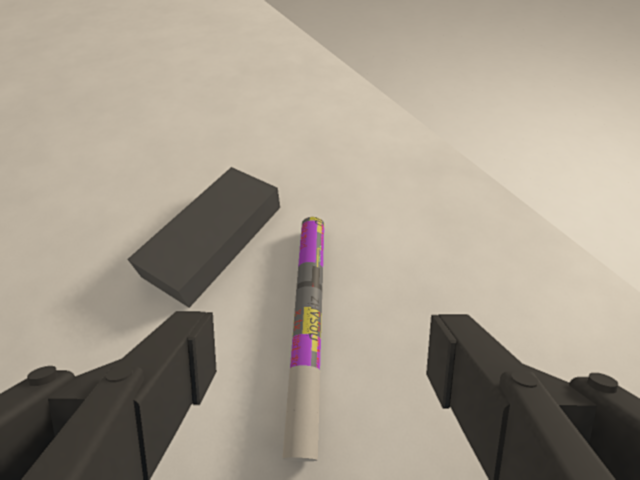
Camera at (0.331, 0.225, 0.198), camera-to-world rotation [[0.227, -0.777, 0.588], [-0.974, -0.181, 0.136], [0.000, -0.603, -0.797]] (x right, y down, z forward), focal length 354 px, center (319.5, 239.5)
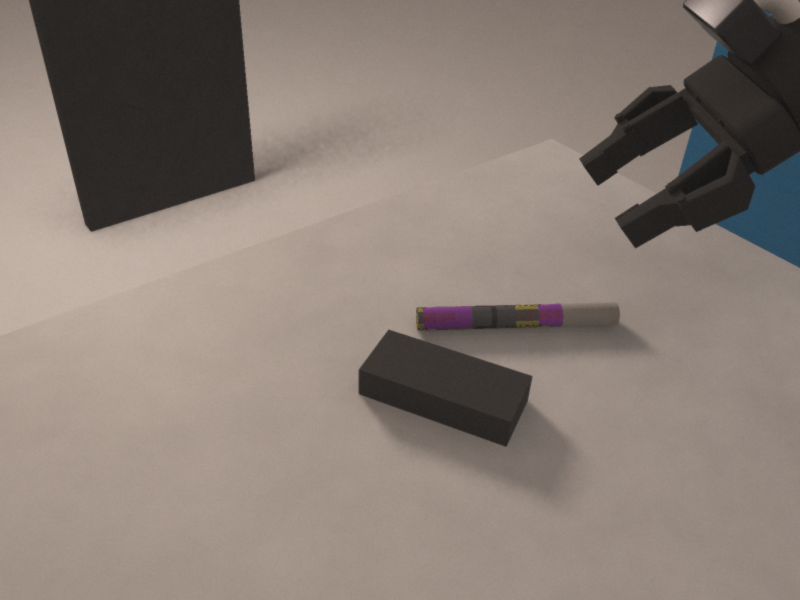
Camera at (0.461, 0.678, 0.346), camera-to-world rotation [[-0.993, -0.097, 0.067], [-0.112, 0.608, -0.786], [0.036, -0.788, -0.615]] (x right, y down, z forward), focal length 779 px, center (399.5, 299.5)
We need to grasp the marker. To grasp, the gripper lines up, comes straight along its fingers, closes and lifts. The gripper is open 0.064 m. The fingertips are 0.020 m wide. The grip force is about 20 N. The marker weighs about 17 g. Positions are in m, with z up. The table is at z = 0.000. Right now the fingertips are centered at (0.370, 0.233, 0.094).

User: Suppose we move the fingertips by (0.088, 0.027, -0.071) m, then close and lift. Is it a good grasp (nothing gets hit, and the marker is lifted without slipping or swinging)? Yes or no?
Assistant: No

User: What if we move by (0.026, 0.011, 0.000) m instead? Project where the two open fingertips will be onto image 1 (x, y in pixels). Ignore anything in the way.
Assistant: (216, 265) and (400, 267)
